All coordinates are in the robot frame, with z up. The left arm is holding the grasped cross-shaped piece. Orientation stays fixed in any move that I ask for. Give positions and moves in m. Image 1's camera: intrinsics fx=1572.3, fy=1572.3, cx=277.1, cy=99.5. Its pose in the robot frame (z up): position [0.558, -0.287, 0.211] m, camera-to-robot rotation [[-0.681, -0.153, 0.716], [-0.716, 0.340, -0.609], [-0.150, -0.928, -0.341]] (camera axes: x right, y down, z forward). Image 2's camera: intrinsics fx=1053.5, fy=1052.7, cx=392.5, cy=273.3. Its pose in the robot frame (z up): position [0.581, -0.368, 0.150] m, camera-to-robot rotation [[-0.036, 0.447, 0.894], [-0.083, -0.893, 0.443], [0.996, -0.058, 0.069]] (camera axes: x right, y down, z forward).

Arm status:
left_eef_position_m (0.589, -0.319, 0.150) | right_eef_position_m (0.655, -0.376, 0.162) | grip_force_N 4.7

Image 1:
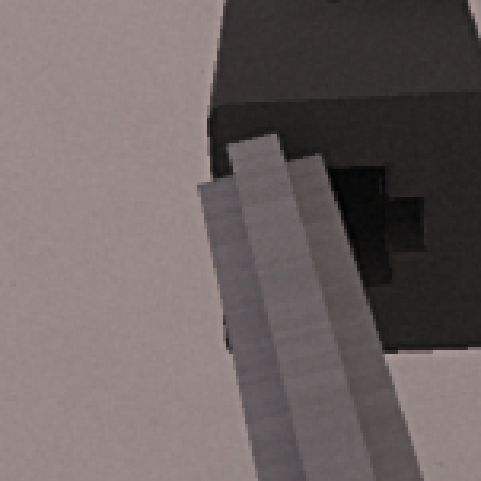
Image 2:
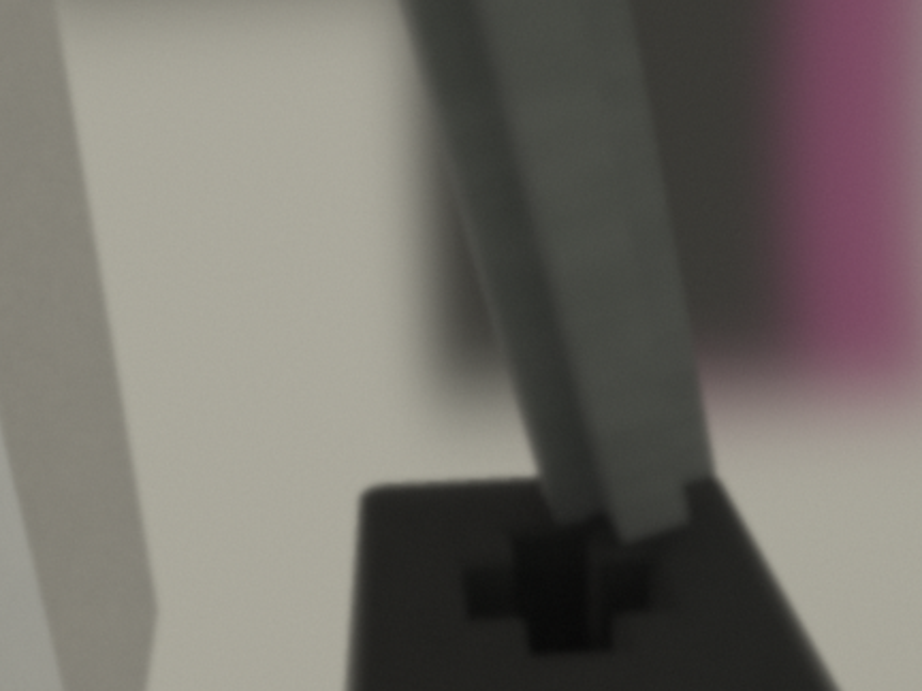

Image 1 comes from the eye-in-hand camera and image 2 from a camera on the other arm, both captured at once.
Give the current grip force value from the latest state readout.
4.7 N

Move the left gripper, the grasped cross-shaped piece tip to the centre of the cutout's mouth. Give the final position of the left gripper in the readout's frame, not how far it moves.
(0.586, -0.325, 0.145)

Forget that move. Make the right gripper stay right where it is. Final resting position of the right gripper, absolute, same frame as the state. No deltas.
(0.655, -0.376, 0.162)
